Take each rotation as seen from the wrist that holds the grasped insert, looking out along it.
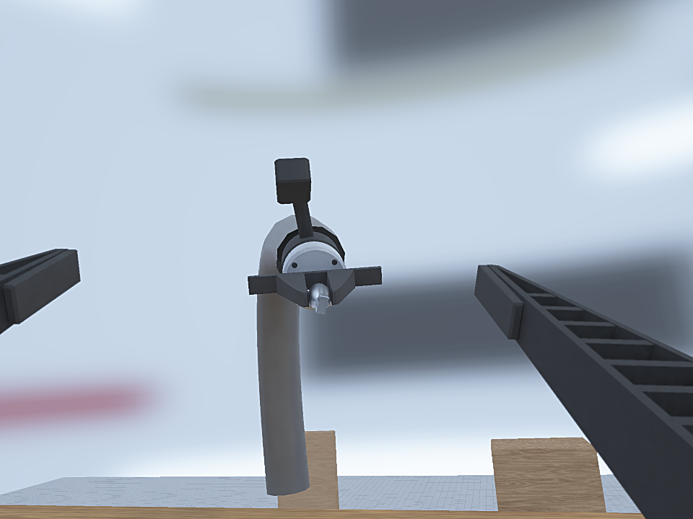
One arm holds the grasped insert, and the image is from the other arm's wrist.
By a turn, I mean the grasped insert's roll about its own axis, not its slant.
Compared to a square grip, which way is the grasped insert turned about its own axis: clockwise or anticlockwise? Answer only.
anticlockwise
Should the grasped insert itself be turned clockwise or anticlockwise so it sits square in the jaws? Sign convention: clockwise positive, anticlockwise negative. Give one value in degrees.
17.9
